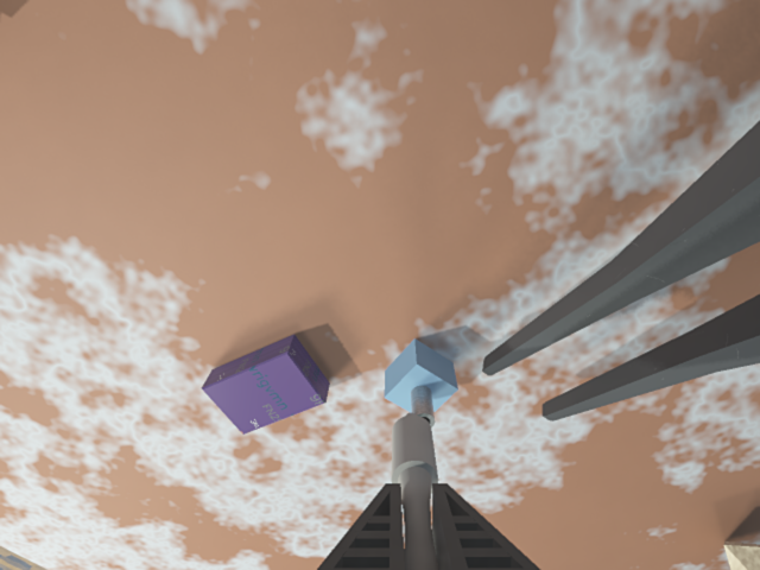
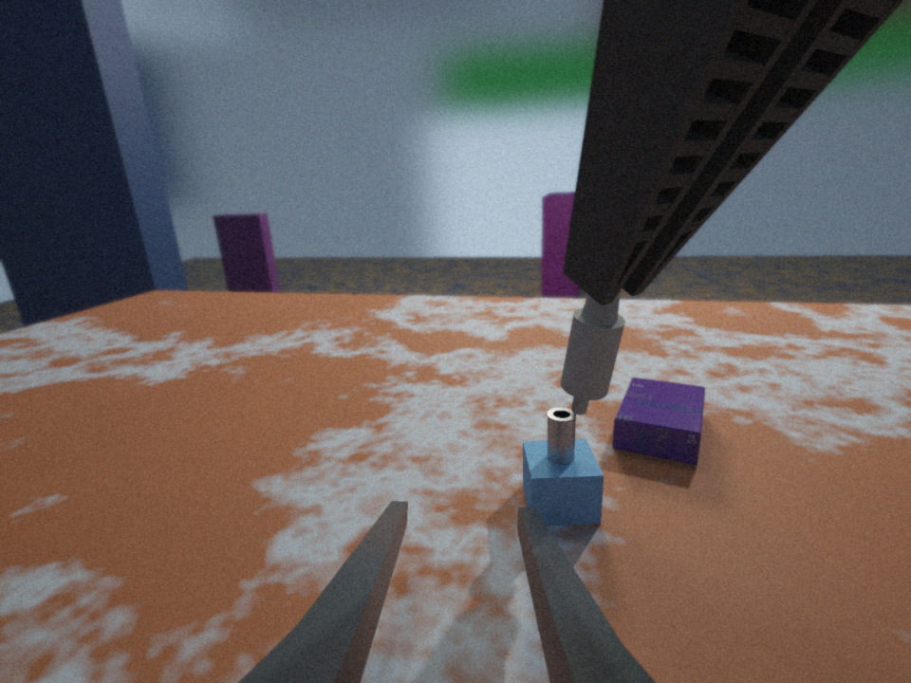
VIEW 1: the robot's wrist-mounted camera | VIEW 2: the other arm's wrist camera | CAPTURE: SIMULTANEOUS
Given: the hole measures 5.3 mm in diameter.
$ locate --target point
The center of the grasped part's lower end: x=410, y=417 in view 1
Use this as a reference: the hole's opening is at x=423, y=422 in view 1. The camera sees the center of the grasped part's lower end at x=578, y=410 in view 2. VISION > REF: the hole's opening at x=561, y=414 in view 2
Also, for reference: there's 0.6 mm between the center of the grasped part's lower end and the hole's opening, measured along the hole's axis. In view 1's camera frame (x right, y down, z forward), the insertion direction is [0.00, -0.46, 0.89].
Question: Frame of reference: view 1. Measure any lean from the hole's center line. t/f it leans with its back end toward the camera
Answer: true
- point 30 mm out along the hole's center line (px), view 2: x=563, y=319
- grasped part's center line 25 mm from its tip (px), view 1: x=414, y=465
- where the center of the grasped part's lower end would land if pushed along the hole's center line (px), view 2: x=578, y=412
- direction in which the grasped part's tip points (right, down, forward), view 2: [-0.06, 0.88, 0.46]
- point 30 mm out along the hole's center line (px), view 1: x=429, y=495
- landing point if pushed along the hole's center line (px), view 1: x=410, y=416
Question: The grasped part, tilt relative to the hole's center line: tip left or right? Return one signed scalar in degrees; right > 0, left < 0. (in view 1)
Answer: -1
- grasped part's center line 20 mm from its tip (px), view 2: x=591, y=353
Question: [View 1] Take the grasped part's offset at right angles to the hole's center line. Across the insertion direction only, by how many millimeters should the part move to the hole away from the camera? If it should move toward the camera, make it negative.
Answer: +3 mm
